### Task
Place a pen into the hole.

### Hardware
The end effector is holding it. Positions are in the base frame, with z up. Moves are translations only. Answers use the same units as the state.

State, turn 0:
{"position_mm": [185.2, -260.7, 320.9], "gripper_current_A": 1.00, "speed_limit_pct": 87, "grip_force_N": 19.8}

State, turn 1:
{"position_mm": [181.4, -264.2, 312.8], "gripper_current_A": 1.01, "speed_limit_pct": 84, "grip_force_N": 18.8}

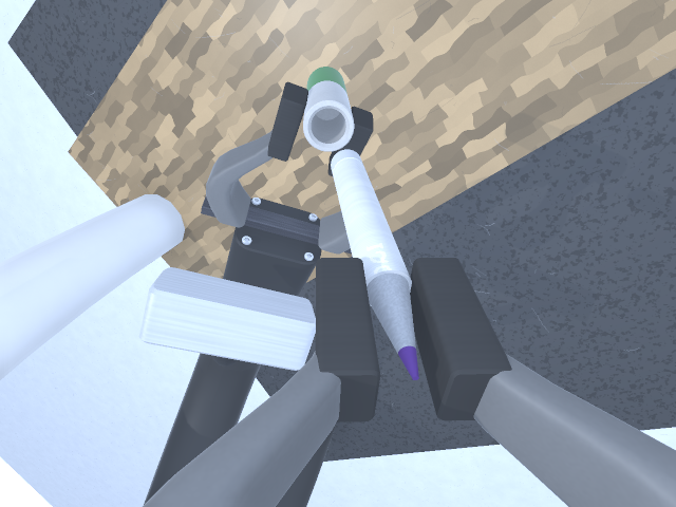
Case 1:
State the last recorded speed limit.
84%

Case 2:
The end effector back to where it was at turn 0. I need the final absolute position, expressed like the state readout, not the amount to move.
[185.2, -260.7, 320.9]

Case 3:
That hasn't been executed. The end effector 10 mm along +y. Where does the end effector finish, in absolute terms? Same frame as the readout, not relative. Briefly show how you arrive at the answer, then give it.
Now at [181.4, -264.2, 312.8]
Move by [0.0, 10.0, 0.0]
x: 181.4 + 0.0 = 181.4
y: -264.2 + 10.0 = -254.2
z: 312.8 + 0.0 = 312.8
Final answer: [181.4, -254.2, 312.8]
